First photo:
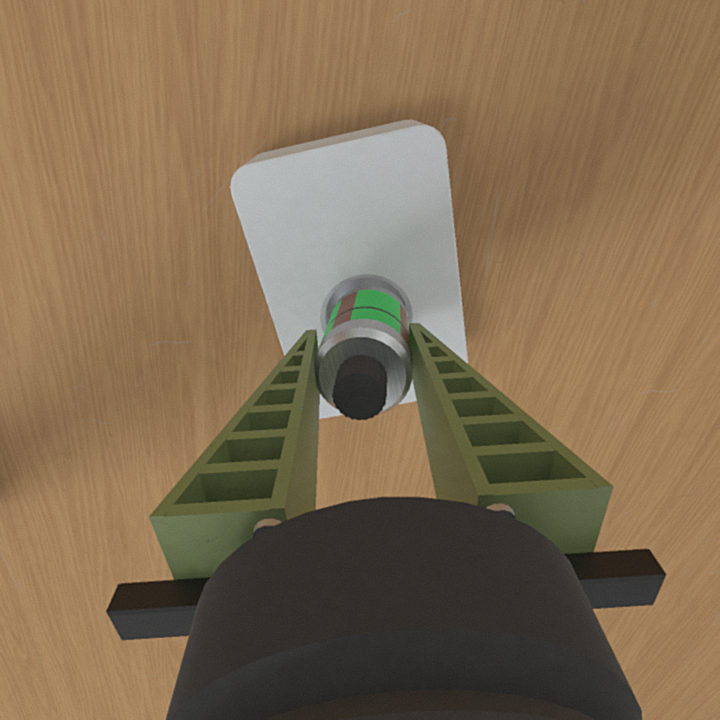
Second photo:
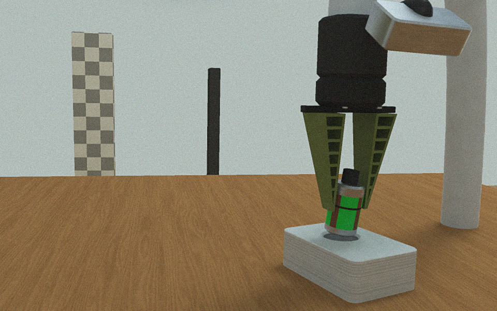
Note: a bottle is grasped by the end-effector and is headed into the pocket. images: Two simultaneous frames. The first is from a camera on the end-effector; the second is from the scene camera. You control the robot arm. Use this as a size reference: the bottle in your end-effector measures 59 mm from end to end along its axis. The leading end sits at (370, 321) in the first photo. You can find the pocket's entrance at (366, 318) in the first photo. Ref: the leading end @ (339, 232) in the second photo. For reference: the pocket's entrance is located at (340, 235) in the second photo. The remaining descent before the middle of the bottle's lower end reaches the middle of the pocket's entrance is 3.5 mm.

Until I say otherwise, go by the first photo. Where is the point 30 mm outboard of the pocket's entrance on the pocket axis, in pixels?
(370, 355)

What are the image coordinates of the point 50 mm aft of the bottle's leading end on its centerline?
(361, 381)

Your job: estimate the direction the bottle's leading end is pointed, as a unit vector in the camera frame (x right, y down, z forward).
[0.07, -0.42, 0.90]

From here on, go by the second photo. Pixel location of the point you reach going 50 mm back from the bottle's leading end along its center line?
(349, 179)

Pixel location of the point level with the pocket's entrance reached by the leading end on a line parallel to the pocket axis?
(339, 235)

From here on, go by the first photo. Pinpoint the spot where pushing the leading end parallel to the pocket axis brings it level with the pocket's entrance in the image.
(369, 318)

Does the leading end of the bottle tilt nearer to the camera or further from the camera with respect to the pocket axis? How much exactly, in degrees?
further, 6°

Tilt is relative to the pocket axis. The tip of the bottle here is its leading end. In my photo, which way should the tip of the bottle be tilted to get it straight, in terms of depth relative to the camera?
Toward the camera

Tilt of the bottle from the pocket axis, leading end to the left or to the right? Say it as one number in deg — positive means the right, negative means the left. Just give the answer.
5

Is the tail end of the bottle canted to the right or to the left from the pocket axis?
left

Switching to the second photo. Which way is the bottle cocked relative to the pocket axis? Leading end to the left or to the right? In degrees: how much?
left, 8°

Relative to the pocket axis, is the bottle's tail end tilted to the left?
no
